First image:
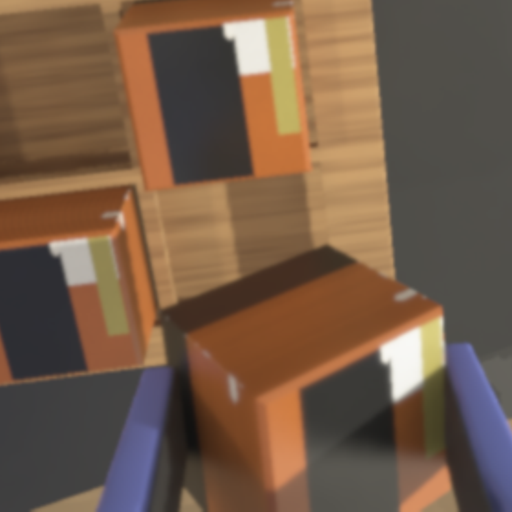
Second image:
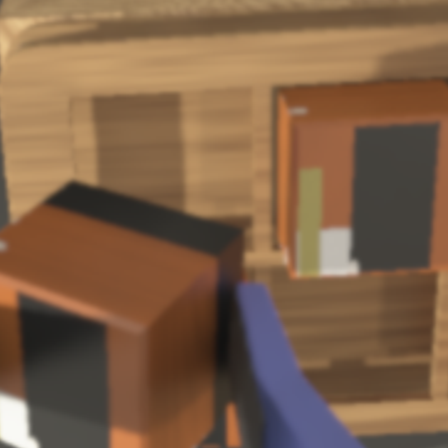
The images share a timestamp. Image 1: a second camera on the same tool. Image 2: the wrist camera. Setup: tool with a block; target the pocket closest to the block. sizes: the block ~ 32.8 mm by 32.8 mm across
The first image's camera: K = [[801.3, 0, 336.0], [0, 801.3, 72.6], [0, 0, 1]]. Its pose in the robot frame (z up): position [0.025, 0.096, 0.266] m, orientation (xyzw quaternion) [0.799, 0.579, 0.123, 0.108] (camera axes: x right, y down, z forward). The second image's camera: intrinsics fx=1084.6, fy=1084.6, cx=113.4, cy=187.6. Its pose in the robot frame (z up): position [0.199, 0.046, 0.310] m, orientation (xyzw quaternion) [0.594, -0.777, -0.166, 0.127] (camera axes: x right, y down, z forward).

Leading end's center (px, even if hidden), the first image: [255, 357]
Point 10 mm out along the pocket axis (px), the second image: [167, 197]
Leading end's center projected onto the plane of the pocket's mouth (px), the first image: [259, 237]
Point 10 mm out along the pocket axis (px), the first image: [245, 269]
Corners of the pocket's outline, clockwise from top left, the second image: [68, 97], [254, 86], [255, 251], [81, 260]
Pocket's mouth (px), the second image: [164, 177]
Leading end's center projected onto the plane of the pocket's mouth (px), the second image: [150, 185]
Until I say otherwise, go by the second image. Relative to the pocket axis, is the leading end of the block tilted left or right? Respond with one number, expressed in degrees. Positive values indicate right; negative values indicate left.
33
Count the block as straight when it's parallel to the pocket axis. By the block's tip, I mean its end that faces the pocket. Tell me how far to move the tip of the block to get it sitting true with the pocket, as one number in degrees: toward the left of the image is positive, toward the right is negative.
33°
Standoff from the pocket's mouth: 41.3 mm
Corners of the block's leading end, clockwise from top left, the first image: [162, 310], [320, 248], [332, 397], [184, 475]
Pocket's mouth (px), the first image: [247, 245]
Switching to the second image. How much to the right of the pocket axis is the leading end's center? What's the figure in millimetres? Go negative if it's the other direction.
-3.0
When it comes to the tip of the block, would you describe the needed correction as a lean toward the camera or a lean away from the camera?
Away
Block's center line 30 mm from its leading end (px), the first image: [361, 447]
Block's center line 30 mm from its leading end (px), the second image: [56, 380]
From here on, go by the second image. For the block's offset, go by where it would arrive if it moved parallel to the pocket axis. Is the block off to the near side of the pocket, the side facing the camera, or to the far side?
far
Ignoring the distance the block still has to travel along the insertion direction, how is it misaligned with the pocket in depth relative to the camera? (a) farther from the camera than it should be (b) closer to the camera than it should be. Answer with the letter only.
a
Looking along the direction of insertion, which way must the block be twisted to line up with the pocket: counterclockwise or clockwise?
counterclockwise
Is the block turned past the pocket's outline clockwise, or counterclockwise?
clockwise
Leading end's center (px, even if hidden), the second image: [158, 283]
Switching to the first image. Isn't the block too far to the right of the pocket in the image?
Yes
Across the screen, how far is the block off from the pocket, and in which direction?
2.6 mm to the right
